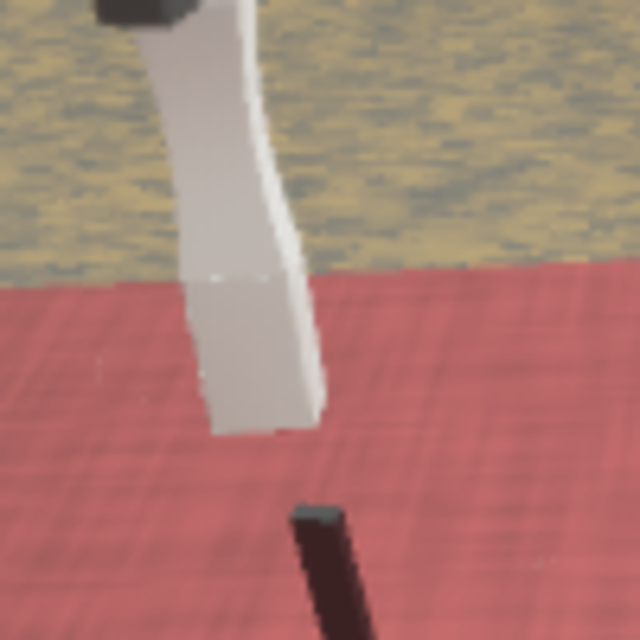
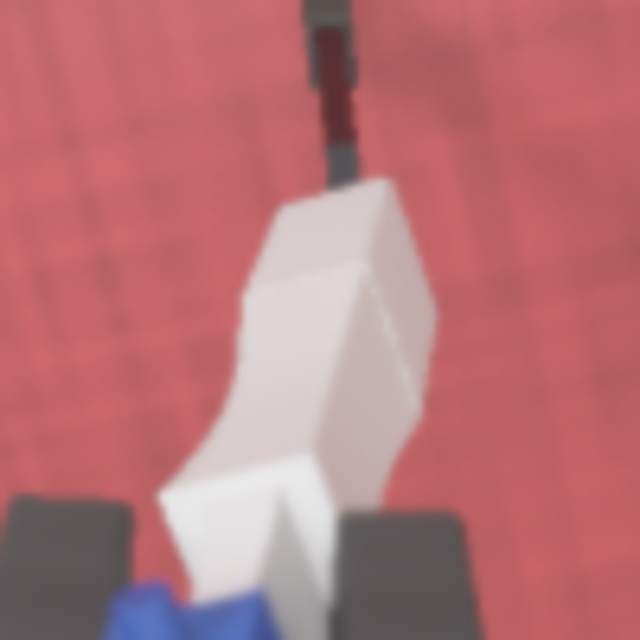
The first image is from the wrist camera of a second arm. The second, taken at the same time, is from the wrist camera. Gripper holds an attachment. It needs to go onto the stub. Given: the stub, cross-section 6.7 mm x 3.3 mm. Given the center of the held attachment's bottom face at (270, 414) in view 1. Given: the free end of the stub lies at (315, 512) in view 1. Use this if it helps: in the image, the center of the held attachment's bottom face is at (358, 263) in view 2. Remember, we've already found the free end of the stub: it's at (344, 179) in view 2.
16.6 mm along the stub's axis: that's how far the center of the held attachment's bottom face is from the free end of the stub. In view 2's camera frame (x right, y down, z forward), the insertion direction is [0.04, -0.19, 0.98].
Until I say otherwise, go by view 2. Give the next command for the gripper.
Swing the attachment's tail end 8° right, pivoting on its leading end. Roll it 13° clockwise, as seen from its tail end. Move the attachment 3 mm towards the camera. Then push it straight on.
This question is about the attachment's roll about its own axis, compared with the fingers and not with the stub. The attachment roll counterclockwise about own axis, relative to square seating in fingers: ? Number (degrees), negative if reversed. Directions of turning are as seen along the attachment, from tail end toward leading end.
21
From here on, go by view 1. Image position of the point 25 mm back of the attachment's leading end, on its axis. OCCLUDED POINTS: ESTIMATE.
(236, 238)
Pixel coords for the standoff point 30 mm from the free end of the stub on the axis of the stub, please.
(266, 327)
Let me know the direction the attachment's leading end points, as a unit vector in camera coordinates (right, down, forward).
[0.05, 0.88, 0.48]
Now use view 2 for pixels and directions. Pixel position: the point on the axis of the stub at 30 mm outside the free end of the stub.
(356, 290)
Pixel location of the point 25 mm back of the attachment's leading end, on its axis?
(326, 375)
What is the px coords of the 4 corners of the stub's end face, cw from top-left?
(323, 146), (359, 143), (365, 211), (330, 215)
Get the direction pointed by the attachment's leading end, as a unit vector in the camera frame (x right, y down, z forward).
[0.17, -0.19, 0.97]
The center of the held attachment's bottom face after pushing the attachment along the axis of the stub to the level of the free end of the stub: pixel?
(351, 204)
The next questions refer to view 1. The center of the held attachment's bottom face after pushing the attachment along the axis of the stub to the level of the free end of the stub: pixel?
(297, 513)
